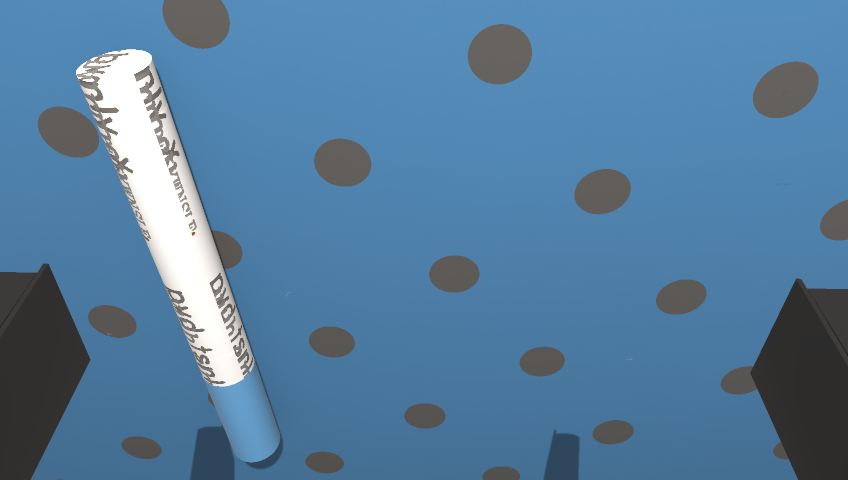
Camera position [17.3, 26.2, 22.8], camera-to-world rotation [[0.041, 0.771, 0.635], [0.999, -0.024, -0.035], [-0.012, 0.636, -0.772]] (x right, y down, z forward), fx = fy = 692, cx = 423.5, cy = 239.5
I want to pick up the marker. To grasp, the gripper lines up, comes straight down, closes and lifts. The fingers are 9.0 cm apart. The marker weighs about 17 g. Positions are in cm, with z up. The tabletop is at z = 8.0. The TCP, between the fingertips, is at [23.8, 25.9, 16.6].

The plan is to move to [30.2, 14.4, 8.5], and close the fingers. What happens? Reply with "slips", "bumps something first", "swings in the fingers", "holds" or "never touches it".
bumps something first
